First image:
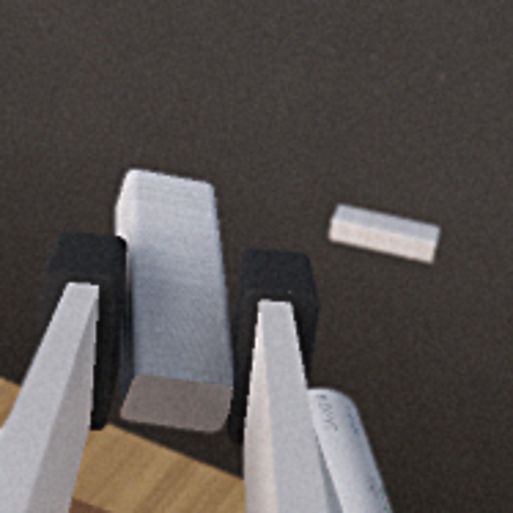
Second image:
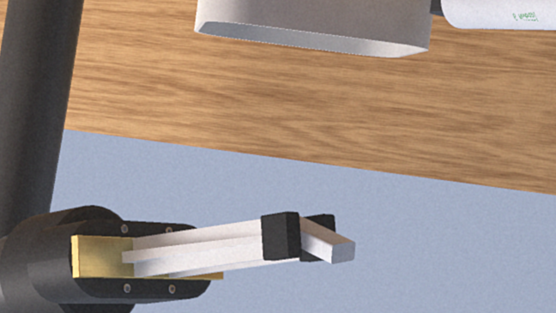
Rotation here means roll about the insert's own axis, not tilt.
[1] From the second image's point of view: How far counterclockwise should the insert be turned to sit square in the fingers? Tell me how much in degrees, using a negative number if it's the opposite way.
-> -13

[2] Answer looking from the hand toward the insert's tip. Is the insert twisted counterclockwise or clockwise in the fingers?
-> Clockwise

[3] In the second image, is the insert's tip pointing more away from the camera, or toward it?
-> Toward

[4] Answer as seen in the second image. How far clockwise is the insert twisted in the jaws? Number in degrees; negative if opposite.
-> -13
